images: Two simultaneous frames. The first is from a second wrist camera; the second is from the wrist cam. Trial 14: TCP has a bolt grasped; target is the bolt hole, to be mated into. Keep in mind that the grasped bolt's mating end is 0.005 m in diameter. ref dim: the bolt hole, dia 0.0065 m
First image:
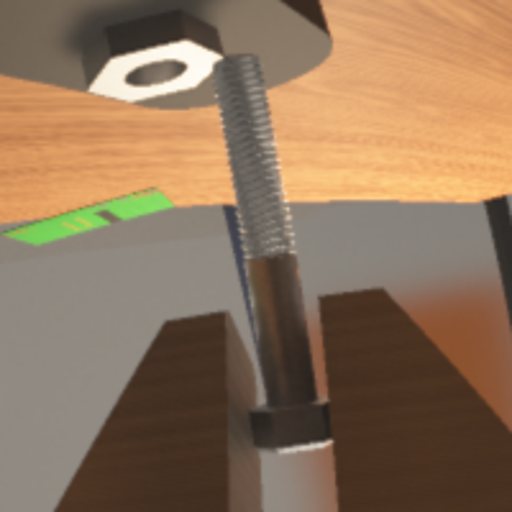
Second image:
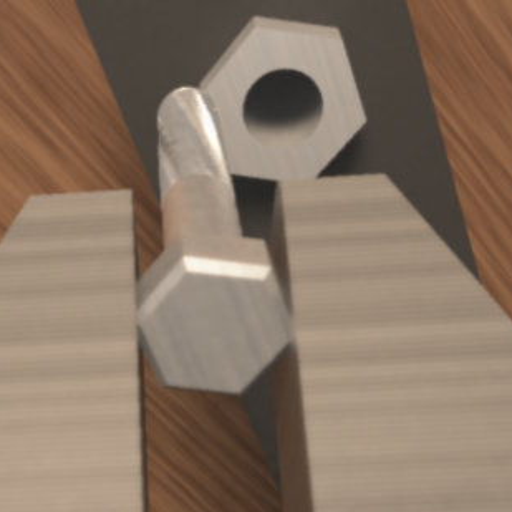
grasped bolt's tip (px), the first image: (235, 62)
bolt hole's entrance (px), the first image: (156, 73)
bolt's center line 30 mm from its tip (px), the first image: (287, 368)
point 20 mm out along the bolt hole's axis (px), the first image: (201, 265)
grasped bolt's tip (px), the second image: (187, 116)
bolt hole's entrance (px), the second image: (282, 109)
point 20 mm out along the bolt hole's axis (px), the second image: (296, 201)
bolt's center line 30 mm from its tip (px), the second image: (207, 275)
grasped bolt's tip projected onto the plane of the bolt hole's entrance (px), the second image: (187, 112)
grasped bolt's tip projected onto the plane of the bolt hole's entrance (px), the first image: (232, 51)
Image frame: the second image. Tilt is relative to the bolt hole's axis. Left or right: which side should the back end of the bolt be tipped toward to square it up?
Left
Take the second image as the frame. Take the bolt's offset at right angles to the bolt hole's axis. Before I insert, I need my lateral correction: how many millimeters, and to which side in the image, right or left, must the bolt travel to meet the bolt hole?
8 mm, right
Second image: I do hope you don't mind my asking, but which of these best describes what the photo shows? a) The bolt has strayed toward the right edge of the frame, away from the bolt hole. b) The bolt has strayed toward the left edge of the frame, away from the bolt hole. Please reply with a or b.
b
